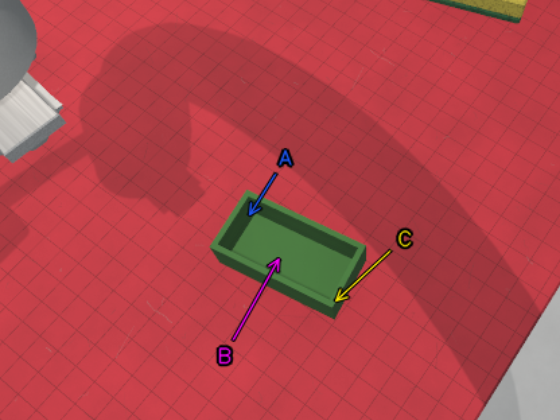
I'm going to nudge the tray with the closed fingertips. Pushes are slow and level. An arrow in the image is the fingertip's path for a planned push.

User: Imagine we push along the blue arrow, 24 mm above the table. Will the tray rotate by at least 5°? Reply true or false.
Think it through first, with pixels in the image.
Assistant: The push goes from [275, 174] to [249, 214].
In the image, it goes mostly down.
The center of mass is at [290, 256]. Projected to the push's height, it's at [289, 250].
The push's line passes left of the center of mass.
Pushing down, left of the center of mass, turns it counterclockwise.
Answer: true
